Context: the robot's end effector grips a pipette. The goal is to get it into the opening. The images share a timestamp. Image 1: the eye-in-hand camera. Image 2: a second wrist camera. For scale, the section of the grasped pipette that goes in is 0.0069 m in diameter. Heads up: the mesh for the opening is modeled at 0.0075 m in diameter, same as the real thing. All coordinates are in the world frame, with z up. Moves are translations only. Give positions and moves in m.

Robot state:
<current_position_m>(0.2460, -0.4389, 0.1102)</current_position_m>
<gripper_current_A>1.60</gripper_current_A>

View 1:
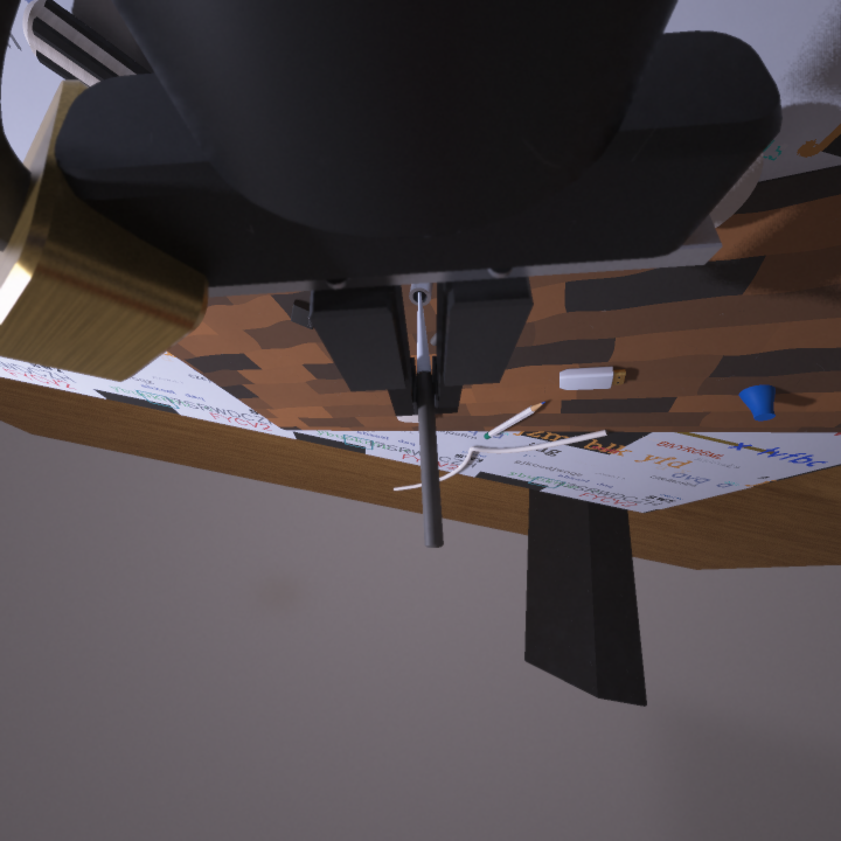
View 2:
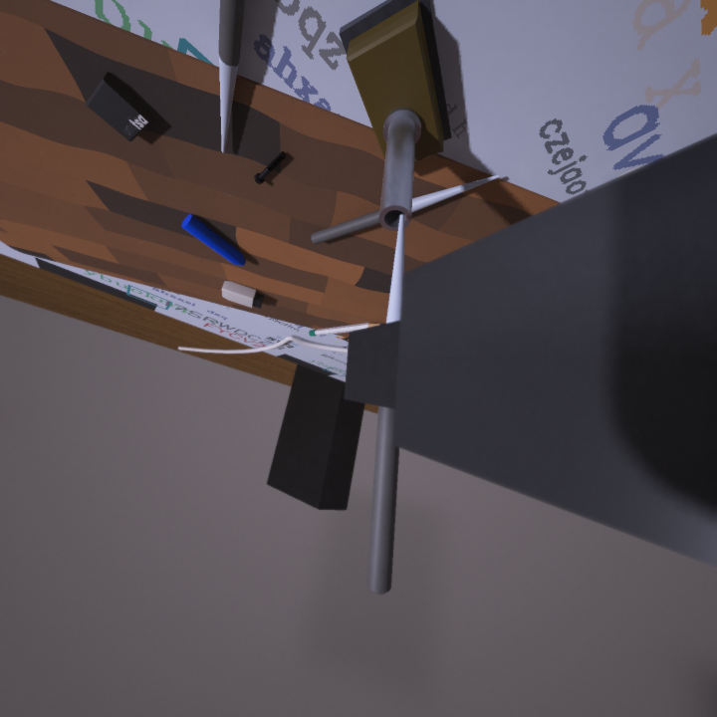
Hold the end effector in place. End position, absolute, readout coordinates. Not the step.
(0.2460, -0.4389, 0.1102)
